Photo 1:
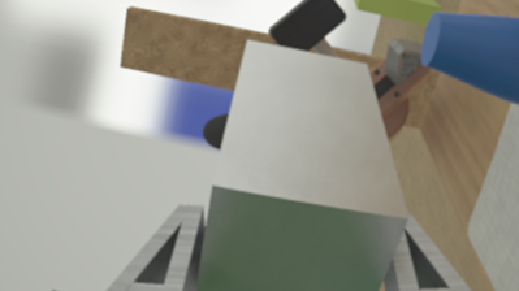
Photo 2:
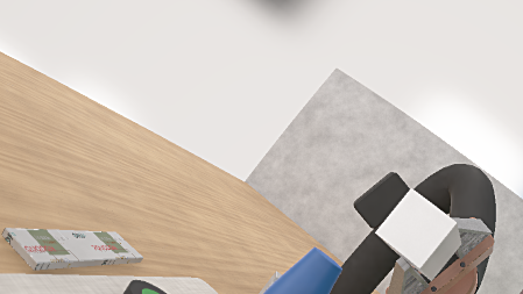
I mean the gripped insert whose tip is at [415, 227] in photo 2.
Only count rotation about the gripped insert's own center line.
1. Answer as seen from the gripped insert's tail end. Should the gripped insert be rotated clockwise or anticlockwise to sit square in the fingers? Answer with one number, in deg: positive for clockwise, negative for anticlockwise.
-11

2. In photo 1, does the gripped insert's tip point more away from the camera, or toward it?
Away

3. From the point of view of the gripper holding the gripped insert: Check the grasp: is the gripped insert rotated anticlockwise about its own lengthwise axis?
No

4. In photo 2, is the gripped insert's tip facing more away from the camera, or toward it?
Toward

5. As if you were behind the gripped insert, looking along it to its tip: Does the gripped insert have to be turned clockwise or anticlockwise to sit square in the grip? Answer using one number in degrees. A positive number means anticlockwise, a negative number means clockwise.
11
